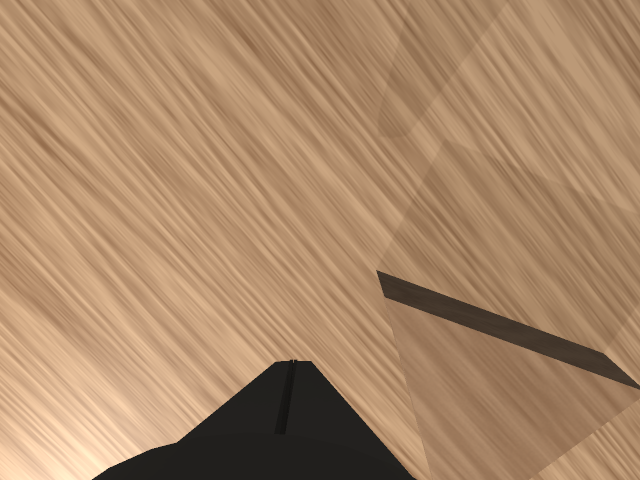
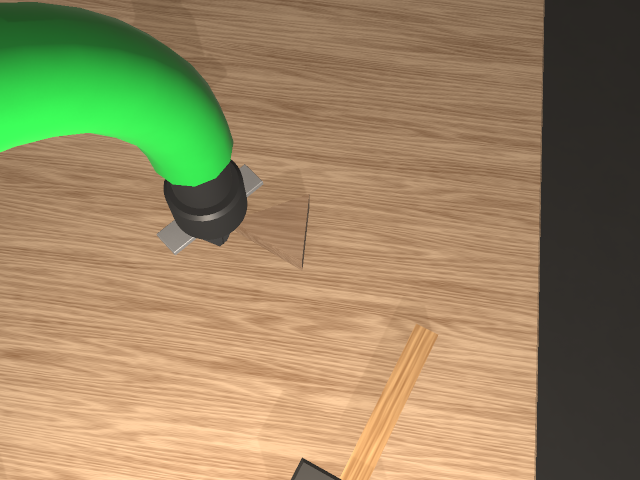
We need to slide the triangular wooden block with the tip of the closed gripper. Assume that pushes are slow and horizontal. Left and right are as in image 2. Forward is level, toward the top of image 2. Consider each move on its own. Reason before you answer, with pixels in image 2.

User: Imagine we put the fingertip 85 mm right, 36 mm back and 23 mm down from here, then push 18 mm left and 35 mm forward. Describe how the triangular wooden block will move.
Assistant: Center of mass: (281, 230)
Path: (313, 287) to (295, 252)
Looking along the push, its line passes 1 mm right of the center of mass.
That leaves almost no lever to turn it.
Answer: It slides along with almost no turn.

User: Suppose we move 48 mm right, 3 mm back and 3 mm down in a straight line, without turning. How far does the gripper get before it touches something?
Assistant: Path of the gripper's tip: (221, 242) to (274, 246)
Height above the table: 36 mm to 33 mm
Nothing is in the way.
Answer: All the way

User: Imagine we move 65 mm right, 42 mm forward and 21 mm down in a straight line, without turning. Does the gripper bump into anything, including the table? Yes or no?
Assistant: Path of the gripper's tip: (221, 242) to (293, 211)
Height above the table: 36 mm to 15 mm
After 43 mm, a finger hits the triangular wooden block at (258, 224).
Answer: Yes
